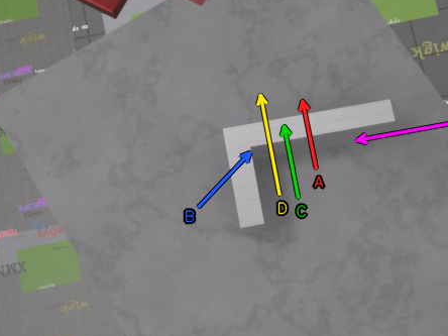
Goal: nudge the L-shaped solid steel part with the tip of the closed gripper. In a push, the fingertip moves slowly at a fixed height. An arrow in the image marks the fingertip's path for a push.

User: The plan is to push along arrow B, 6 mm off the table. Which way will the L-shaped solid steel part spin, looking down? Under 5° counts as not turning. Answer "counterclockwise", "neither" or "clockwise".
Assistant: clockwise
